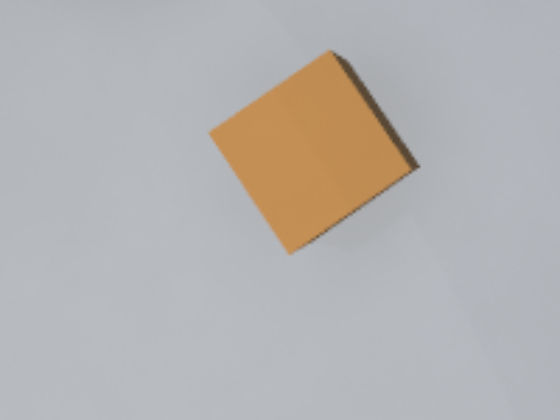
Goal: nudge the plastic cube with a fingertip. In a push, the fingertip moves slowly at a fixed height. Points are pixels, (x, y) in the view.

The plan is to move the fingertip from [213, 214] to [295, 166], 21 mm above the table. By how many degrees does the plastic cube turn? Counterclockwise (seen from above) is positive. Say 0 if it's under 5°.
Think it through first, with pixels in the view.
In the view, it goes mostly right.
The center of mass is at [320, 150].
The push's line passes through the center of mass.
Pushing right, through the center of mass, slides it with almost no turn.
Answer: 0
